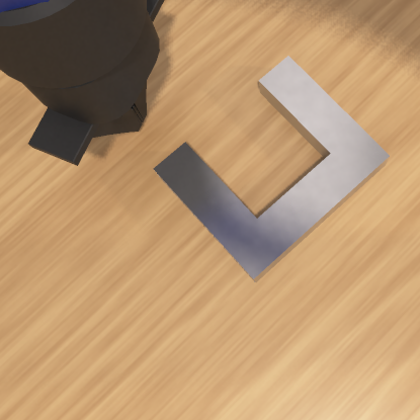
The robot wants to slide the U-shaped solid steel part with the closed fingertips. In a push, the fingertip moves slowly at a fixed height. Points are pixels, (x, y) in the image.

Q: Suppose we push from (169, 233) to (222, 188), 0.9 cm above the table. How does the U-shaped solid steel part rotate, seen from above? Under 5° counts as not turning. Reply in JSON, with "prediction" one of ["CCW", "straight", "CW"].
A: {"prediction": "CW"}
